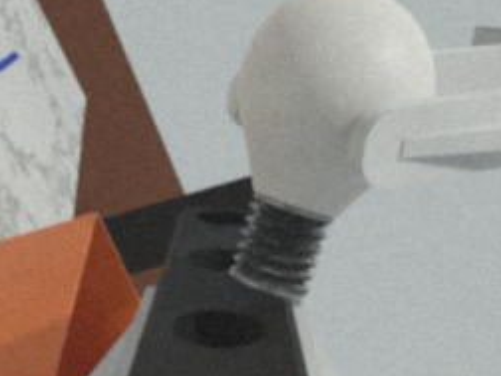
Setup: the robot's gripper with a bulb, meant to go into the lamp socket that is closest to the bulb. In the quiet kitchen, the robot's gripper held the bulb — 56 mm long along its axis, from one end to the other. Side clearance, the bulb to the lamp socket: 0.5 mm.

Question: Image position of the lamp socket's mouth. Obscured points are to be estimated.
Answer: (218, 327)
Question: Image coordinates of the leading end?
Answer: (267, 285)
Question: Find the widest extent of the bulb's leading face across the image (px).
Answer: 76 px
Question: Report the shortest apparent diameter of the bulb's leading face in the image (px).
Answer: 14 px
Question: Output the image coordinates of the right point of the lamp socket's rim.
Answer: (265, 330)
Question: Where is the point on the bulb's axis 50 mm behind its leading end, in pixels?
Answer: (356, 26)
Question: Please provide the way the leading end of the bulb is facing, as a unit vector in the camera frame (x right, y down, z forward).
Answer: [-0.30, 0.92, 0.27]
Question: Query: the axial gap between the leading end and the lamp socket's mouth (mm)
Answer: 5.1 mm
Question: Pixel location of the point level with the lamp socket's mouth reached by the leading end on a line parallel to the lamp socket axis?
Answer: (265, 308)
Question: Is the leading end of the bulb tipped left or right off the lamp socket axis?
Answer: Left
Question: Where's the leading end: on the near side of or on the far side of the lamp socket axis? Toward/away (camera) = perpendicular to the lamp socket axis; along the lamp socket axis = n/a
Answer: Far side
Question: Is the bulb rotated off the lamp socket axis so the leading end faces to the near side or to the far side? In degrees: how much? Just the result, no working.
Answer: Near side, 8°
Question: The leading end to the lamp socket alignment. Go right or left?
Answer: Left
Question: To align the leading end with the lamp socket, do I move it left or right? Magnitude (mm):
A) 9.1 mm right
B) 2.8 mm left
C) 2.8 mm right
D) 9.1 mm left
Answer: D
